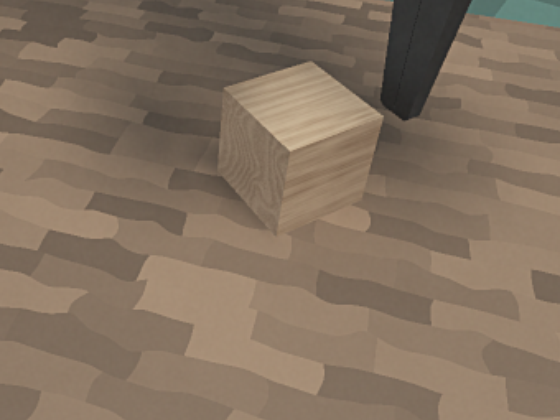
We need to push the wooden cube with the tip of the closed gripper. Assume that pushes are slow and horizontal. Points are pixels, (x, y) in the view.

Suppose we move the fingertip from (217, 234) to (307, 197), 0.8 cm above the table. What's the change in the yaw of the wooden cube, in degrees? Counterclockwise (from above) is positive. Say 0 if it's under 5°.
17
